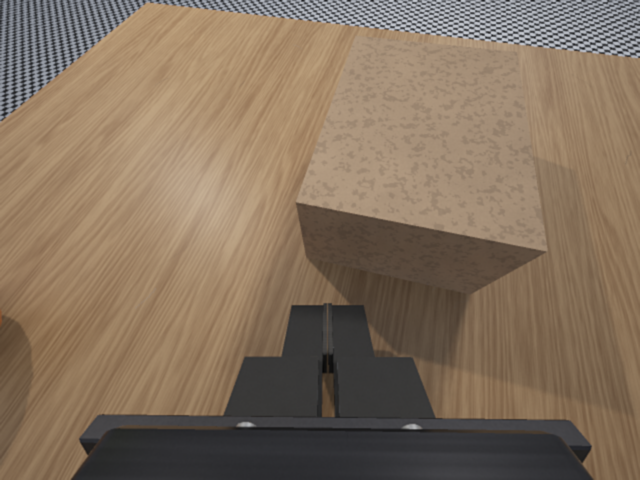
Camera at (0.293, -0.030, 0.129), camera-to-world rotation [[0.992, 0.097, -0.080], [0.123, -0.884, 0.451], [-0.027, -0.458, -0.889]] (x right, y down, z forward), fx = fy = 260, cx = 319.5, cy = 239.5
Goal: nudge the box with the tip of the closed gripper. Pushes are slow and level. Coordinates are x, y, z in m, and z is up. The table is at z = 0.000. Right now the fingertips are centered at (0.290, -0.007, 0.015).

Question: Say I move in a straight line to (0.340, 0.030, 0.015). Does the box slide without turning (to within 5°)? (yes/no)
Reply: no

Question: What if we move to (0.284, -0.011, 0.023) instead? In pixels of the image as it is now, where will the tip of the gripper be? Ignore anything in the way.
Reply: (310, 315)

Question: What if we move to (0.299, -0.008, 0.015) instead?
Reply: (347, 316)
